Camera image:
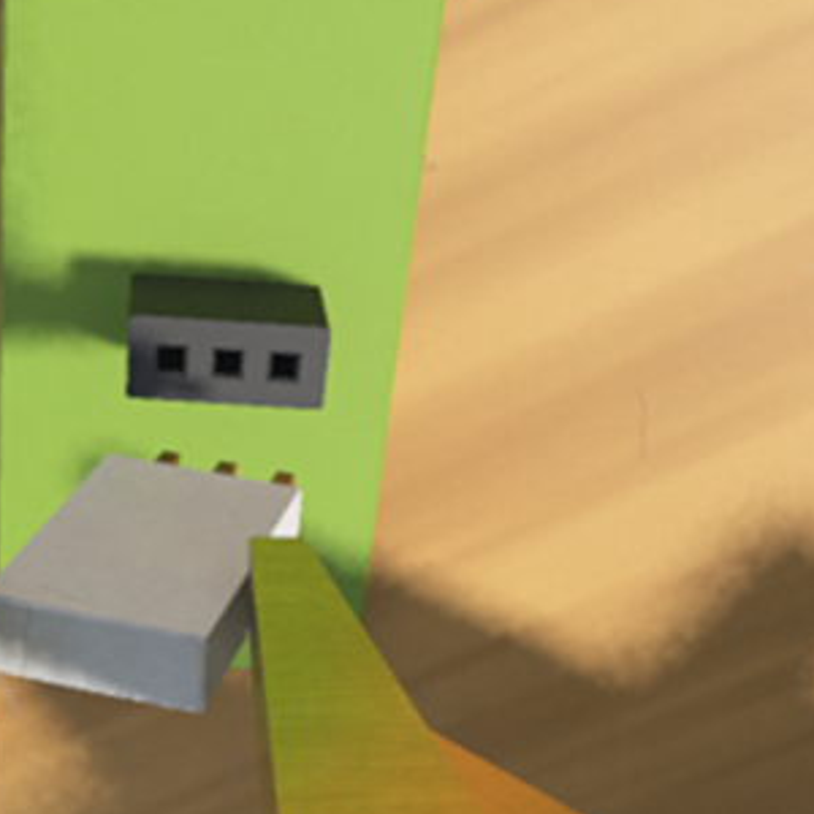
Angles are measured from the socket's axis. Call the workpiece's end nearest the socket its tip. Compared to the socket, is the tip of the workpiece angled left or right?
Right.

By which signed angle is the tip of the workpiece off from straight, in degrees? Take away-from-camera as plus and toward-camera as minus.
+3.4°

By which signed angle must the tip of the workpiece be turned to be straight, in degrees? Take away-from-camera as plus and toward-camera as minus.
-3.4°

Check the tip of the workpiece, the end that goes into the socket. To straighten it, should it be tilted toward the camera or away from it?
Toward the camera

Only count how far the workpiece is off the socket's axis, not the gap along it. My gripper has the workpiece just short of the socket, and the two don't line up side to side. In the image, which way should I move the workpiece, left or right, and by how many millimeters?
Right, 0.7 mm

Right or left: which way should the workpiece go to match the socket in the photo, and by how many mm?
Right, 0.7 mm

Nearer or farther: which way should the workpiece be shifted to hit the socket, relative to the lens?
Nearer

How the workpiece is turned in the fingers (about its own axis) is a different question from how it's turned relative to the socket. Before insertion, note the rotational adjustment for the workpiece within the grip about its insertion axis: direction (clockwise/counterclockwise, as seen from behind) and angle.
Counterclockwise, 4.8°
